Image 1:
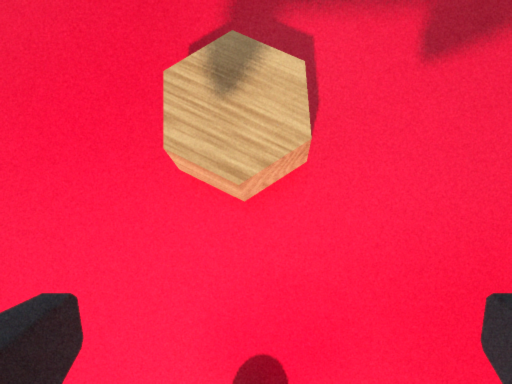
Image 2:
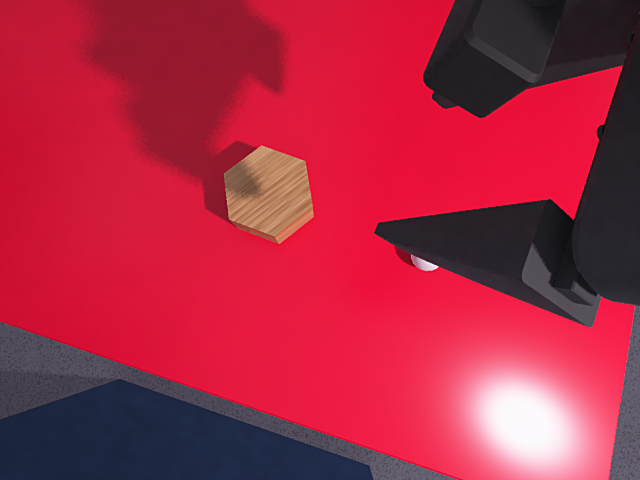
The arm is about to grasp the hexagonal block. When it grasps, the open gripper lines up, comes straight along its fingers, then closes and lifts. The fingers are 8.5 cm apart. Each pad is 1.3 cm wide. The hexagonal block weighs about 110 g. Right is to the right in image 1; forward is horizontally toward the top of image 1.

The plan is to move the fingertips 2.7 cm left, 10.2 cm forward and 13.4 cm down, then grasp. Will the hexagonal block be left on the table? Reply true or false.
true

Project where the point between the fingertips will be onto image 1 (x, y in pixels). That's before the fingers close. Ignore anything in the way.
[227, 121]

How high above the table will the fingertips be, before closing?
1.8 cm
